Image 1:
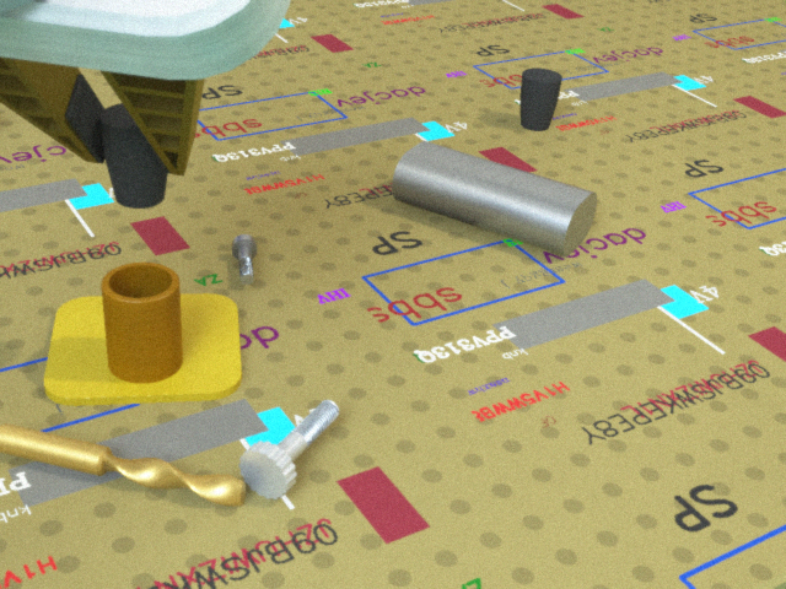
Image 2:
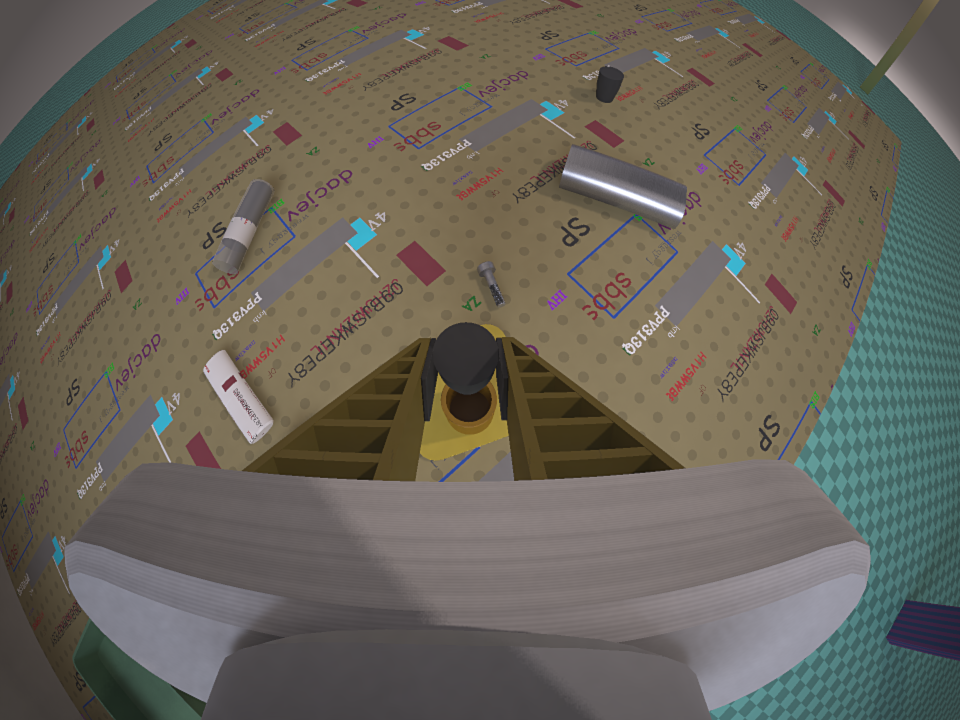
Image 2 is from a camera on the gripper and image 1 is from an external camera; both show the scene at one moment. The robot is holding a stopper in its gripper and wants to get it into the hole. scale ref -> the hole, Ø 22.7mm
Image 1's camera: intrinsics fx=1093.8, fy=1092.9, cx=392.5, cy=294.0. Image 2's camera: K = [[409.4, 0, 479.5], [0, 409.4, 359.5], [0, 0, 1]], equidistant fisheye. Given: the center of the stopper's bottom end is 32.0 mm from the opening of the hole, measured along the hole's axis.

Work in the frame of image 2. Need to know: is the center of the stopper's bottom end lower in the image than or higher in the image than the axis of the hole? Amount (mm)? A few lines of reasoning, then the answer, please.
Lower end at (467, 374), hole at (468, 399)
Gap along the axis ≈ 32.0 mm
Pushed straight in, it lands at (468, 390)
Its miss has a component of 9.0 px toward the top of the picture
Scale that way ≈ 1.99 px/mm
Offset = 9.0 / 1.99 = 4.5 mm
So: 4.5 mm higher
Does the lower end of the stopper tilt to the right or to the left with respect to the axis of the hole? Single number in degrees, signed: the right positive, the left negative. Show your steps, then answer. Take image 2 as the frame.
Lower end at (467, 374)
30 mm back along its center line: (465, 354)
If it were straight, that would be at (465, 354)
The difference has a component of 0.0 px to the right
At about 2.87 px/mm, that's 0.0 / 2.87 = 0.0 mm
Its top leans asin(0.0 / 30) = 0° that way
So: 0
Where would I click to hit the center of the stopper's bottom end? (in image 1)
(140, 197)
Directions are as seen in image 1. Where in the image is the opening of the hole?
(140, 281)
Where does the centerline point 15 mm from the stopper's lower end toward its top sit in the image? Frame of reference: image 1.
(137, 158)
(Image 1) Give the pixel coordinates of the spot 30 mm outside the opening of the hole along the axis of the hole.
(135, 208)
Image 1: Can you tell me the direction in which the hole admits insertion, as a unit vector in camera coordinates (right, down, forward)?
[-0.07, 0.84, 0.53]
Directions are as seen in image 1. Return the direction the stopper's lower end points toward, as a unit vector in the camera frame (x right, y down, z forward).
[-0.07, 0.84, 0.53]
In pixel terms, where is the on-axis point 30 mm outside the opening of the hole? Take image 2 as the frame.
(467, 386)
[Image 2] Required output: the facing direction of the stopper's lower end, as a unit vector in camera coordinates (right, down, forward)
[-0.01, 0.28, 0.96]
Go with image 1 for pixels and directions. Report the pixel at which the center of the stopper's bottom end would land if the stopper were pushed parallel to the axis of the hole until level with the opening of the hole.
(145, 275)
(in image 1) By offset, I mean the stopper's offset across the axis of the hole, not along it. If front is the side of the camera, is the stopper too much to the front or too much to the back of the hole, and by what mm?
Too much to the back, 4.2 mm.
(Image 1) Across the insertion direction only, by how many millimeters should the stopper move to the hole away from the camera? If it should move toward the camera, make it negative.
-4.2 mm
